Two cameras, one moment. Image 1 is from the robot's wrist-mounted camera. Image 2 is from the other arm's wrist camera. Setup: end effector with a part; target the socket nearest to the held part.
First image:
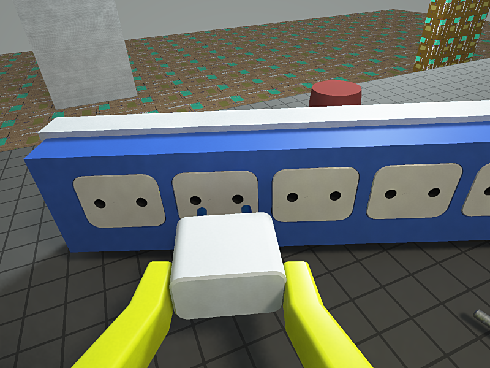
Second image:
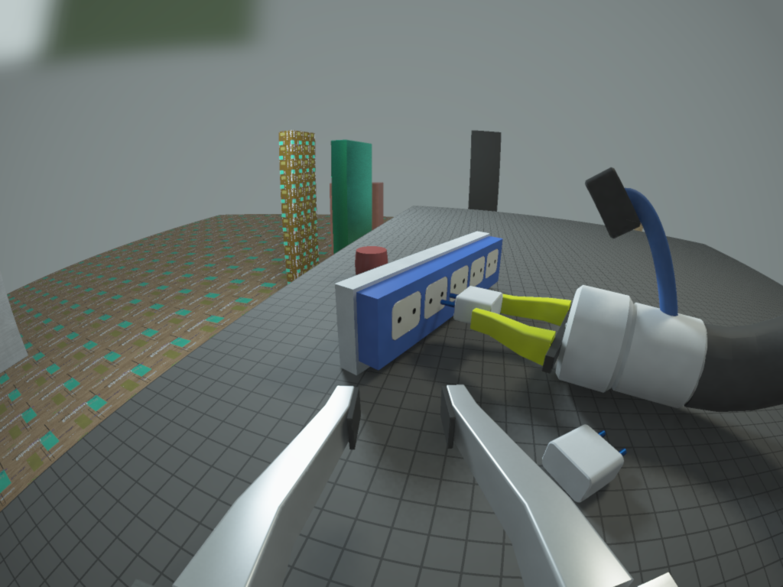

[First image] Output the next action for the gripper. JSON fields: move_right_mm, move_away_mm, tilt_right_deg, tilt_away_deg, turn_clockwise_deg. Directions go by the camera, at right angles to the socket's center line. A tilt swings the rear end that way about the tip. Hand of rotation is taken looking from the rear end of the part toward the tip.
{"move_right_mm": -3.7, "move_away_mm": 0.4, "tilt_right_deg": -5, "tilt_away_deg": 1, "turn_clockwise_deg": -2}
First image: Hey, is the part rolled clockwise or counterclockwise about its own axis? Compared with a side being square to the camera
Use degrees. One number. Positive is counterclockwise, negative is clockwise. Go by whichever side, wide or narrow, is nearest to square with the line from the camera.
0
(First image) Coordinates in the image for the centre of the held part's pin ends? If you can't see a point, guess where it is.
(224, 209)
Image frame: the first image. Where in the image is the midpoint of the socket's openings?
(216, 199)
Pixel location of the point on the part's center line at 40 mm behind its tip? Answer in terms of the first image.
(228, 286)
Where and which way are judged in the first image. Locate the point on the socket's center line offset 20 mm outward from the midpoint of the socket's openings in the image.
(213, 230)
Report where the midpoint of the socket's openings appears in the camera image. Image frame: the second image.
(436, 297)
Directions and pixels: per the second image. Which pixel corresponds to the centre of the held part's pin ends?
(445, 298)
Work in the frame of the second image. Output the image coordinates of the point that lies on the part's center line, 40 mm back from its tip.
(491, 308)
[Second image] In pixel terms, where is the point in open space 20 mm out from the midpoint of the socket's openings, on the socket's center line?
(457, 303)
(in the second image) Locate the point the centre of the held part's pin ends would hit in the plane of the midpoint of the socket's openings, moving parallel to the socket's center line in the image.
(438, 296)
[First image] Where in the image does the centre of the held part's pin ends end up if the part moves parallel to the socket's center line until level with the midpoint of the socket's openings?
(224, 199)
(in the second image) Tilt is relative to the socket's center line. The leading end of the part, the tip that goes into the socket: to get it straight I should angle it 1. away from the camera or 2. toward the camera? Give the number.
1
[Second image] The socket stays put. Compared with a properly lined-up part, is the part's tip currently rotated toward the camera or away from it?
The tip is rotated 5° toward the camera.
